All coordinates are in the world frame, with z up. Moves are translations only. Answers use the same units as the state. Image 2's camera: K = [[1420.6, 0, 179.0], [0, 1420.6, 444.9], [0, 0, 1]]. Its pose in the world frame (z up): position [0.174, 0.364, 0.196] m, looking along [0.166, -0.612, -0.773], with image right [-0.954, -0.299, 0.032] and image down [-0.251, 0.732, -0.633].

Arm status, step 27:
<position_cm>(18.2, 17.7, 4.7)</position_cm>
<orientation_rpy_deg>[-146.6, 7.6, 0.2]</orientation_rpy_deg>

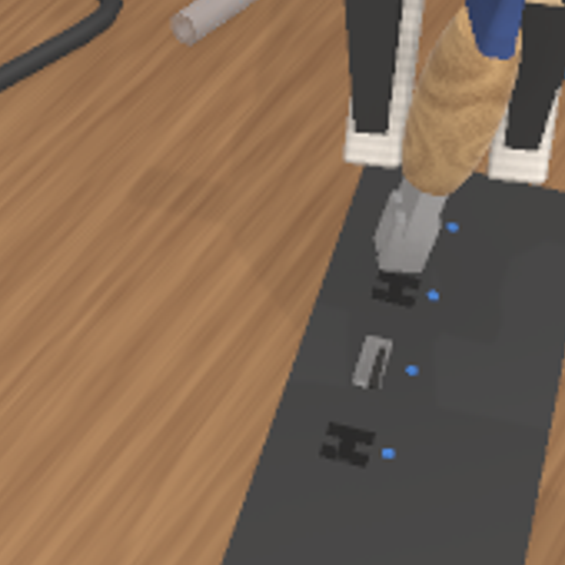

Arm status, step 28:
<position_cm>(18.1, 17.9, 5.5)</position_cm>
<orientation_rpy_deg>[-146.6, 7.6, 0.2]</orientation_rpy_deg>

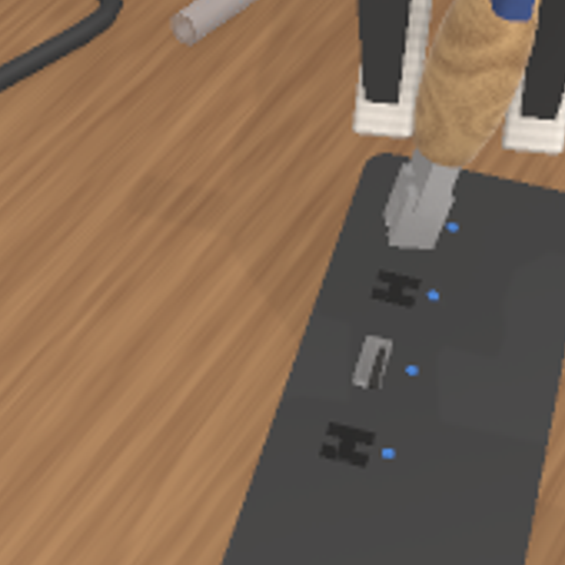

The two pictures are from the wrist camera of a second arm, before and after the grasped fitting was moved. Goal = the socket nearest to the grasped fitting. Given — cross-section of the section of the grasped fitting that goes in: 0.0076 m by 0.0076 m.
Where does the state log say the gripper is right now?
(18.1, 17.9, 5.5)

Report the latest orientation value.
[-146.6, 7.6, 0.2]

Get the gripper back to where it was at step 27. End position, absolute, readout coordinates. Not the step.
(18.2, 17.7, 4.7)
